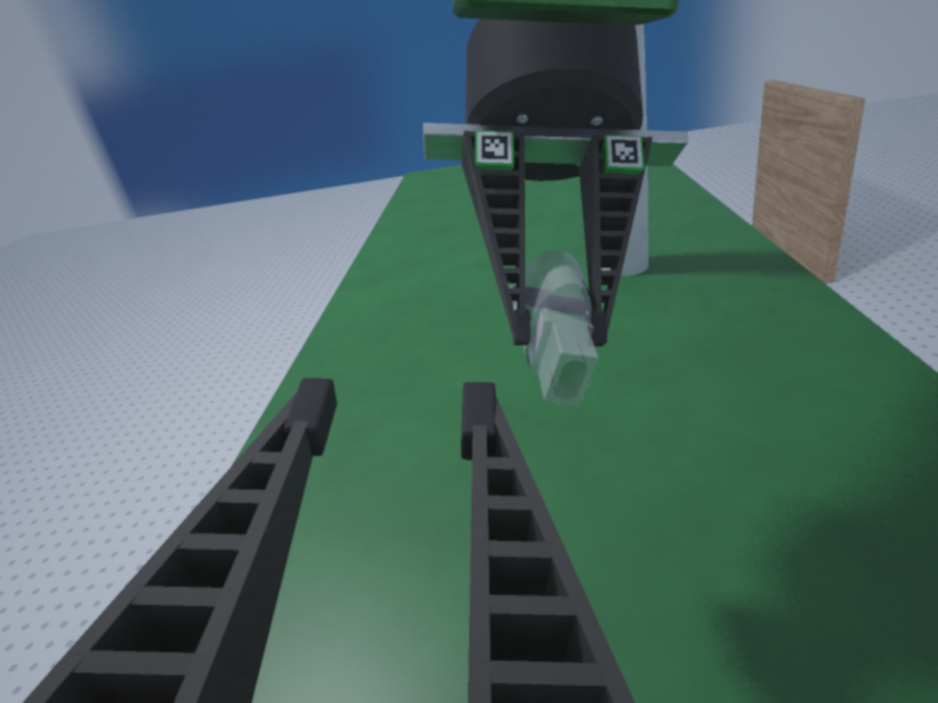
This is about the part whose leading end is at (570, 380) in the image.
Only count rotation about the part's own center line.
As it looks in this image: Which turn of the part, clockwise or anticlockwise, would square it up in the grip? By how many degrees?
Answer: 8.6° anticlockwise
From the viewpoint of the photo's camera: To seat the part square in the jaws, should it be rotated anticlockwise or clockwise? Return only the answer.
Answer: anticlockwise
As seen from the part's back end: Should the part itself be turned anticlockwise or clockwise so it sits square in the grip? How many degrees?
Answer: 8.6° clockwise
